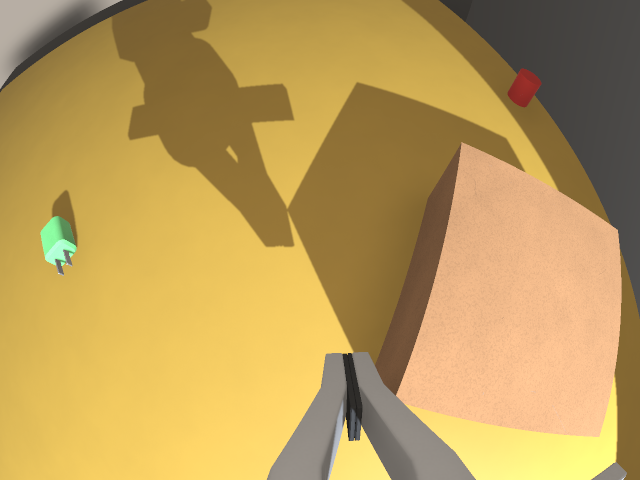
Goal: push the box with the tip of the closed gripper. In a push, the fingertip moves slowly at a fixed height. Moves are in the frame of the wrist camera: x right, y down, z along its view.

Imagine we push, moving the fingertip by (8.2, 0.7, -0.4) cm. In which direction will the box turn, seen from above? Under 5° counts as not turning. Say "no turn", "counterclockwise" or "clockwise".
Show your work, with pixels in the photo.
The push goes from (346, 369) to (512, 365).
In the photo, it goes mostly right.
The center of mass is at (518, 306). Projected to the push's height, it's at (538, 299).
The push's line passes below the center of mass.
Pushing right, below the center of mass, turns it counterclockwise.
Answer: counterclockwise

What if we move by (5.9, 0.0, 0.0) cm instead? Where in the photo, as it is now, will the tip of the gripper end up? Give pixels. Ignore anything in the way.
(472, 357)

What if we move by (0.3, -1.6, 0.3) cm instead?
(353, 331)
